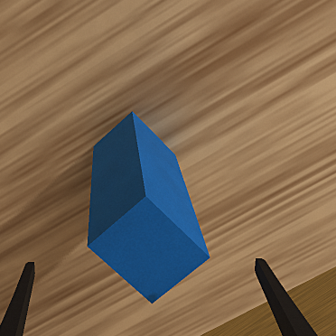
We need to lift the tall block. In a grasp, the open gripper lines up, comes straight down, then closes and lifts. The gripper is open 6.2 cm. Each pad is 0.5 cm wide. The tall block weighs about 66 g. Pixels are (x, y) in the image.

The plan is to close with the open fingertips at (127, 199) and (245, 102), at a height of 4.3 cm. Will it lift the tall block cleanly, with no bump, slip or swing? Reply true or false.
false
